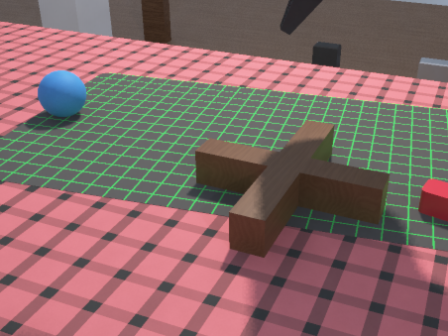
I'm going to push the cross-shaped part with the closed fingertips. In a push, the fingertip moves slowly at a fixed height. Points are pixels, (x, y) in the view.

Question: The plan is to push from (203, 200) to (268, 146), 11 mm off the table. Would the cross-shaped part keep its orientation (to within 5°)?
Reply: No.
